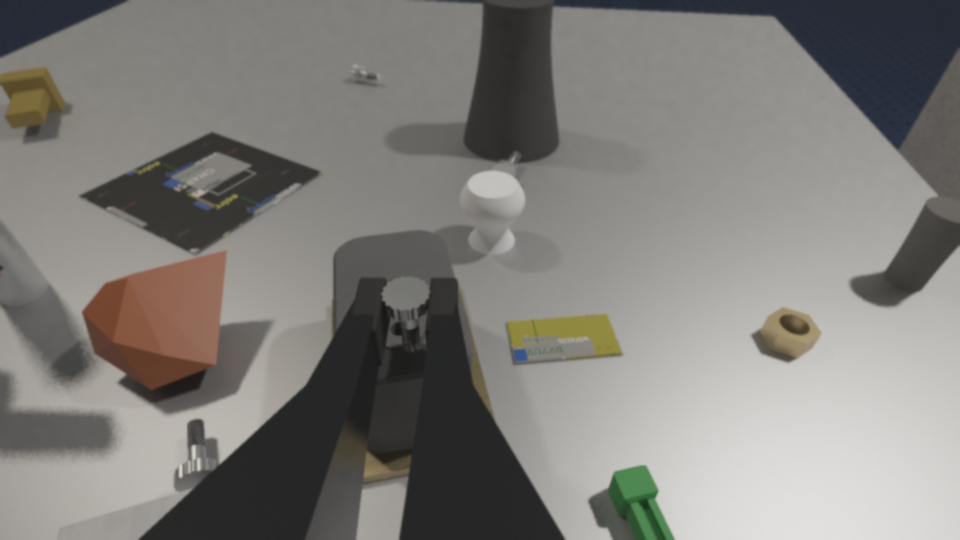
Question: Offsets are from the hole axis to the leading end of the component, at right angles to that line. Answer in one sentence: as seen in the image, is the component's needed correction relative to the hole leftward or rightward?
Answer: Its needed correction is leftward.
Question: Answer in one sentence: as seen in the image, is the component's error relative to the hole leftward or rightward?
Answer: Its error is rightward.
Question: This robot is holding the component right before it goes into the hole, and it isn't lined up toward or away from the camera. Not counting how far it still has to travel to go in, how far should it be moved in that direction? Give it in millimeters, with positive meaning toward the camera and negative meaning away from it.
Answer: -10.0 mm
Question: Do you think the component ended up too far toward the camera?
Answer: Yes
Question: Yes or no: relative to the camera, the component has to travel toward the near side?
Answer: No
